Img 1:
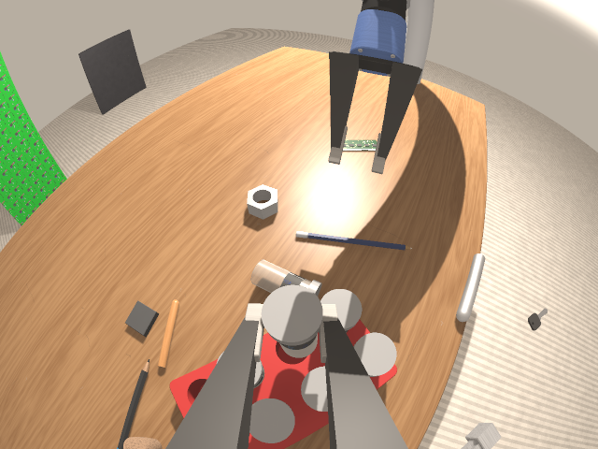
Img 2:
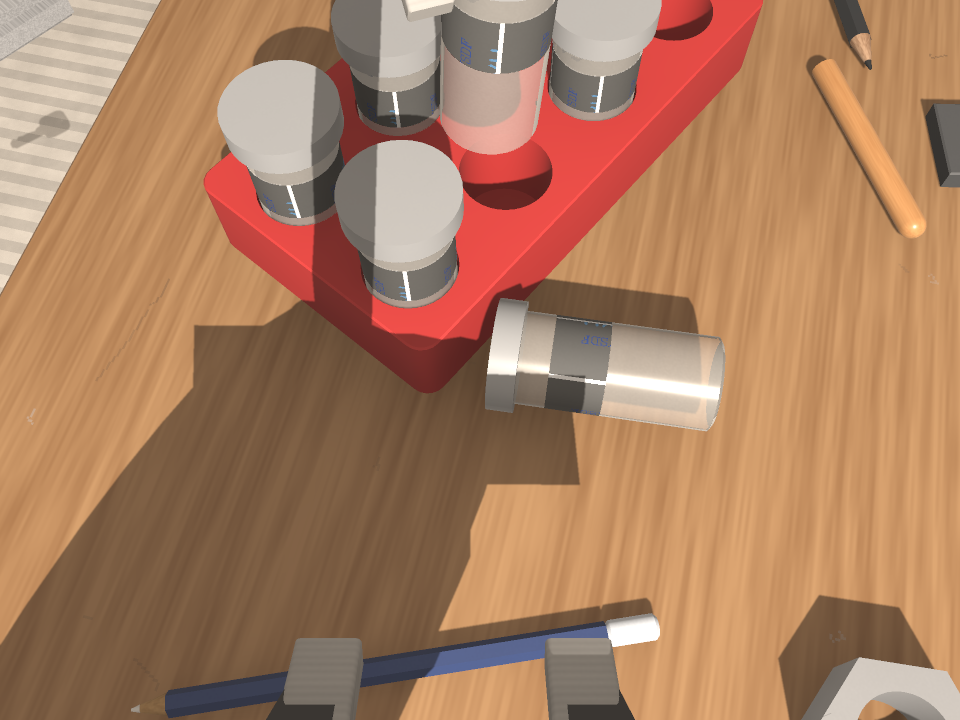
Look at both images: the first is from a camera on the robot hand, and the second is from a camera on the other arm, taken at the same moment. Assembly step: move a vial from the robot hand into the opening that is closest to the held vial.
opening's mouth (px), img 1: (292, 348)
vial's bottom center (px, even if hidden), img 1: (299, 340)
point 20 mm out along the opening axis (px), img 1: (291, 343)
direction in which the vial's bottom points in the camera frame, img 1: [0.06, 0.62, 0.78]
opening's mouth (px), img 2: (505, 171)
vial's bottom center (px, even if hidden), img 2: (488, 116)
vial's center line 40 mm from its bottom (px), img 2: (498, 11)
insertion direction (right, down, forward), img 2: [0.01, 0.44, 0.90]
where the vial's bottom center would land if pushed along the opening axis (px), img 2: (489, 177)
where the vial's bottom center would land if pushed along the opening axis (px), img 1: (299, 347)

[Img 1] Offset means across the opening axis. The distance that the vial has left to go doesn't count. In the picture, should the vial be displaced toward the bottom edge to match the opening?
Yes

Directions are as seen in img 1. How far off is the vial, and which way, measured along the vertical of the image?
1 mm toward the top

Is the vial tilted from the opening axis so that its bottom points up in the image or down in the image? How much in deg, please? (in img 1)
down, 1 degree

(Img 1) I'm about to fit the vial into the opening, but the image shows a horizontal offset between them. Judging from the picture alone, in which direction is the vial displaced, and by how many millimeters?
Right, 6 mm.

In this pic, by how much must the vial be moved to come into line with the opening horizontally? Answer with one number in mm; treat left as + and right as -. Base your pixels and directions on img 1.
+6 mm

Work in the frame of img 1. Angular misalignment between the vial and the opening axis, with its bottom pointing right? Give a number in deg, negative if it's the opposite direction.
3

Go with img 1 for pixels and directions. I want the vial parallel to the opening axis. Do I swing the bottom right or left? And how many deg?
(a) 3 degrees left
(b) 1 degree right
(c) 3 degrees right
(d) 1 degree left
a

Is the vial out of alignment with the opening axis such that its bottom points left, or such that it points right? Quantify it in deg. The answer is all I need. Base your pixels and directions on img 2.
left, 4 degrees

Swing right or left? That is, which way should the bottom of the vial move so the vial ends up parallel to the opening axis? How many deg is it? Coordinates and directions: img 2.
right, 4 degrees
